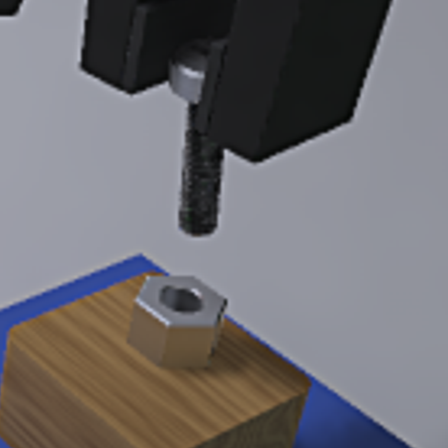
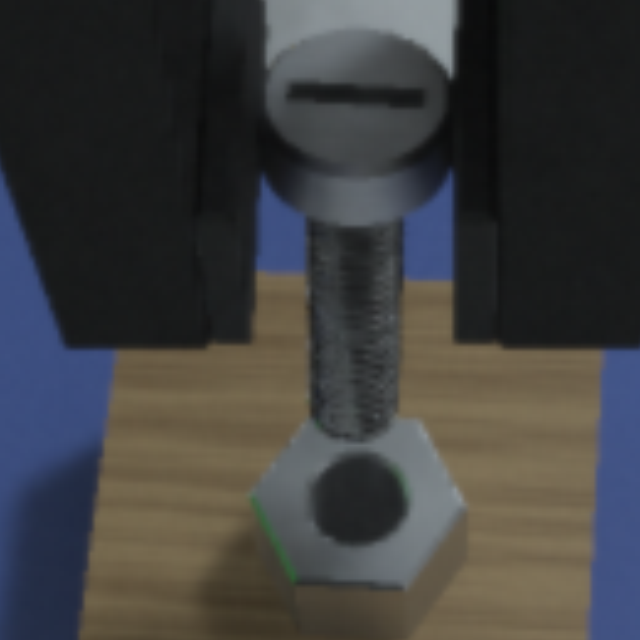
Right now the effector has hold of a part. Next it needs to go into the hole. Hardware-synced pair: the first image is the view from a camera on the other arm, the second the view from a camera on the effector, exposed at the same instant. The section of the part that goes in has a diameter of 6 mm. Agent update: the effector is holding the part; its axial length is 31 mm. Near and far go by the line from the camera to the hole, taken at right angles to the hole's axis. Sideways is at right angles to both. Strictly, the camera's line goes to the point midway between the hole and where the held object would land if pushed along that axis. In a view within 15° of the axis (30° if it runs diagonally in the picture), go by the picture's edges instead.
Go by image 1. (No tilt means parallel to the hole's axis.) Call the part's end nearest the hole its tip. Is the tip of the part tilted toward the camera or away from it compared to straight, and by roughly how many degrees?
Away from the camera, 5°

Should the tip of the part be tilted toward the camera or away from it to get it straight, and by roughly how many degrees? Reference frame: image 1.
Toward the camera, 5°

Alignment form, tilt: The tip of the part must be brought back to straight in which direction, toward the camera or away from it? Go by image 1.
The tip must be brought back 5° toward the camera.

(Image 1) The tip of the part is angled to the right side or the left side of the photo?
It is angled to the right side.

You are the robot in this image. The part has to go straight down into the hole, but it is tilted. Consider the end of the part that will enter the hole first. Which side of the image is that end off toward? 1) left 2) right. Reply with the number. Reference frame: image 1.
2

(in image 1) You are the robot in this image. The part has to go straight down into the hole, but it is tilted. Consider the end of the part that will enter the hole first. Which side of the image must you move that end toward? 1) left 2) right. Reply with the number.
1
